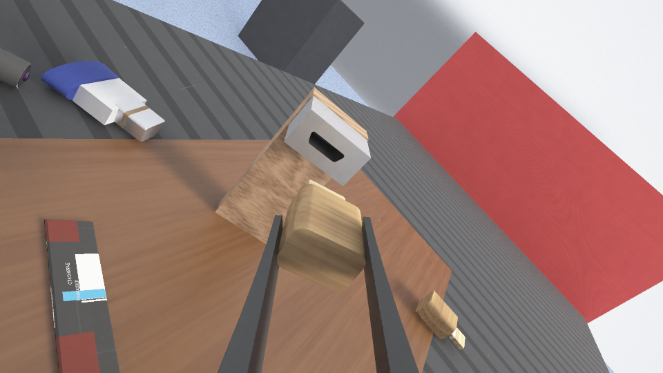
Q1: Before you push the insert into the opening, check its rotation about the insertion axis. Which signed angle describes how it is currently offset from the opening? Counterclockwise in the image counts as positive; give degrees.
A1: +10°
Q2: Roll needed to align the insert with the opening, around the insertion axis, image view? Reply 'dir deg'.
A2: cw 10
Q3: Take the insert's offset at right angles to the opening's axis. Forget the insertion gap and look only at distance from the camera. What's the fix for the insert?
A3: Move it toward the camera.
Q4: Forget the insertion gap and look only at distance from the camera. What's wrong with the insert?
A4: Too far from the camera.
